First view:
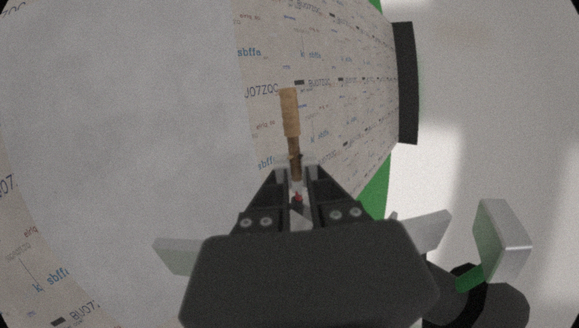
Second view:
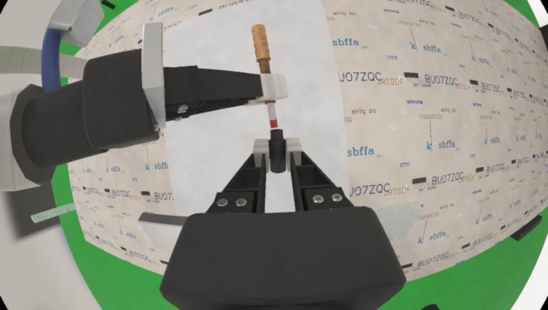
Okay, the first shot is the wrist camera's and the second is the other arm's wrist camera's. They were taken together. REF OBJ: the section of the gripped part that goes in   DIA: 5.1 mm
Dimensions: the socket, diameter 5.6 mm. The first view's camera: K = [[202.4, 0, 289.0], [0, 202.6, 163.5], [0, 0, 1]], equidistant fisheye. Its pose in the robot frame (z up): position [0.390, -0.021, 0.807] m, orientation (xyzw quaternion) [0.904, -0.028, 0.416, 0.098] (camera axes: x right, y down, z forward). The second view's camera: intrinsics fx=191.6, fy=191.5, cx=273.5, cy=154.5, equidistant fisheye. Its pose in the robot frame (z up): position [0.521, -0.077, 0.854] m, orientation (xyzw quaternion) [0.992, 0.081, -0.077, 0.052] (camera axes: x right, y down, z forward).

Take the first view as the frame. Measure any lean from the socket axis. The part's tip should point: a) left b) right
a

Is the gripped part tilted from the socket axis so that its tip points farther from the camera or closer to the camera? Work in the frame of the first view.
farther

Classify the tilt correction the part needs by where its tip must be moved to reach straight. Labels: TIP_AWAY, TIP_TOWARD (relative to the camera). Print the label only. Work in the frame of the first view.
TIP_TOWARD

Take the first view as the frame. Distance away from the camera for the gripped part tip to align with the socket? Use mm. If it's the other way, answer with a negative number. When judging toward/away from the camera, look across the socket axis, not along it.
2.1
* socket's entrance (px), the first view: (297, 198)
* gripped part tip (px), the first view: (298, 198)
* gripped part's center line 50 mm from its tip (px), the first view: (292, 132)
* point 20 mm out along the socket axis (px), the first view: (300, 175)
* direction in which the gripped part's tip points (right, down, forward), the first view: [0.10, 0.88, 0.46]
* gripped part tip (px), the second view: (274, 127)
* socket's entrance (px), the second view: (276, 129)
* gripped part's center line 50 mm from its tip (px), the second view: (263, 58)
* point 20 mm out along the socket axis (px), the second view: (275, 101)
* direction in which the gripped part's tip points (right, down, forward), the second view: [0.15, 0.98, 0.14]
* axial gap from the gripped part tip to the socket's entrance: 1.8 mm
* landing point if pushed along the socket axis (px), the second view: (274, 130)
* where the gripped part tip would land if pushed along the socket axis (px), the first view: (298, 200)
